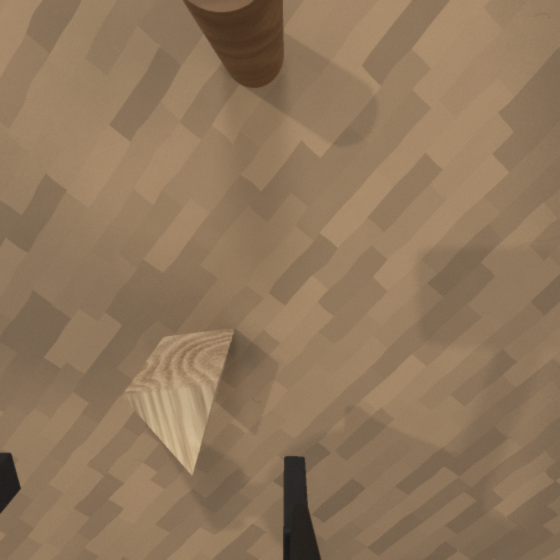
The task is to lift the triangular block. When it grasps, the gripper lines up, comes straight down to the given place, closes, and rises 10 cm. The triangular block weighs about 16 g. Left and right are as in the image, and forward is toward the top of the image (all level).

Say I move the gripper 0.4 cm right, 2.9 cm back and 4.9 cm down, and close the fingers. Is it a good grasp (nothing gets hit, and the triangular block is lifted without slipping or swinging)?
No

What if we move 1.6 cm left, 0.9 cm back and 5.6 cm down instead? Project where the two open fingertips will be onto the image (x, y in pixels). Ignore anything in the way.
(72, 389) and (250, 391)

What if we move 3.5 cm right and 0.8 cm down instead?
(137, 451) and (388, 455)
